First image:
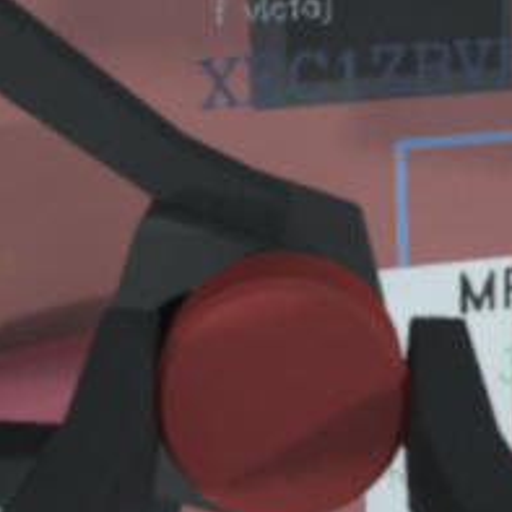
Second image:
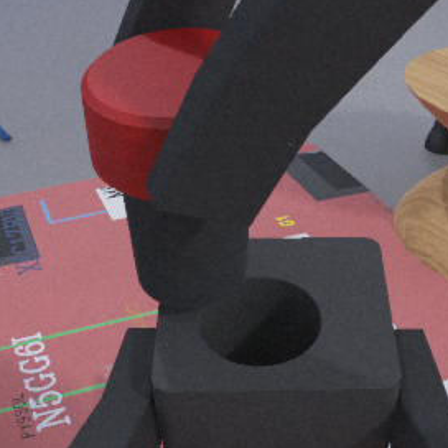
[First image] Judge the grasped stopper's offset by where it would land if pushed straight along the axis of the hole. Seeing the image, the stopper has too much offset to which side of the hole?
The right

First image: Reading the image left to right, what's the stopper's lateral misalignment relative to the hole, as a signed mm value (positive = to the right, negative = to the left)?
+9 mm

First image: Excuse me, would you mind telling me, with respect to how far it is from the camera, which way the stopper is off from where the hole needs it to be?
Too near the camera

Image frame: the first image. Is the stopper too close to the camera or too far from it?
Too close
